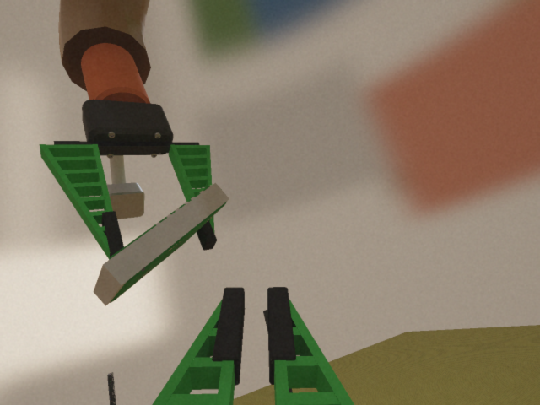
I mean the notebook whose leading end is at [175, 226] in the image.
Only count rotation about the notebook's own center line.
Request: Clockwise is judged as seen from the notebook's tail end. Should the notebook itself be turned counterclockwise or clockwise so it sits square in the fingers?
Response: Counterclockwise
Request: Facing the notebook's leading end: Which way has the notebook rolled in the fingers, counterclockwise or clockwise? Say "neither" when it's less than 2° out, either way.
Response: Counterclockwise
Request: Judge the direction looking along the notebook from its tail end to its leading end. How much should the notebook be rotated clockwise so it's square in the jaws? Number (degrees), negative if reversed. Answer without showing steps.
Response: -29
